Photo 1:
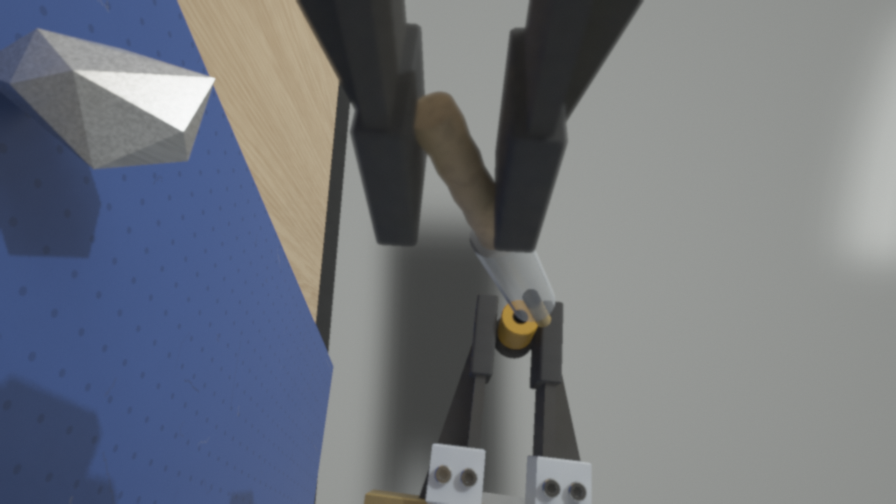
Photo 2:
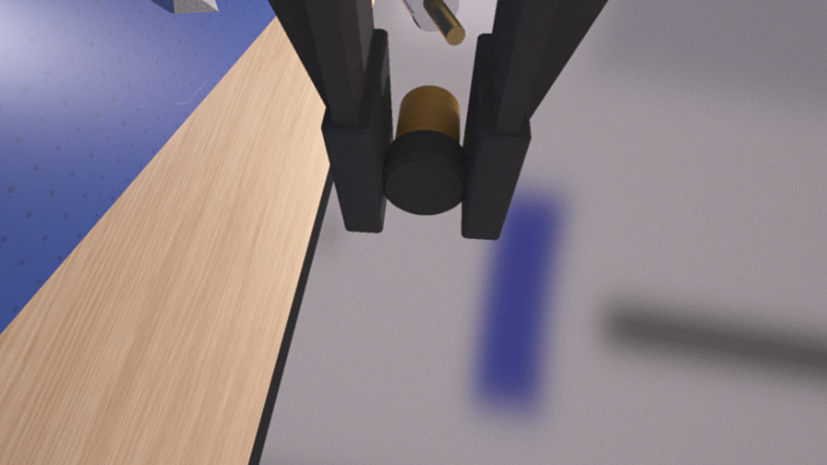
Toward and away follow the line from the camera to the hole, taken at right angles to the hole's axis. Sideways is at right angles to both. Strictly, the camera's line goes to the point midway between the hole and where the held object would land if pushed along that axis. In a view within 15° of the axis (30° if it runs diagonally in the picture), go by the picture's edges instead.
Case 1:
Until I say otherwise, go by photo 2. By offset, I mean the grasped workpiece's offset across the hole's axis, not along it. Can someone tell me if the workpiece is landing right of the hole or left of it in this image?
It's landing right of it.
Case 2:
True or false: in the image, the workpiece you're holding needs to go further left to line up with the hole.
True
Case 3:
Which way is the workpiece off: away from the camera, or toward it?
toward
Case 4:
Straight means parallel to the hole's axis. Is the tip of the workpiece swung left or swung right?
It's swung right.
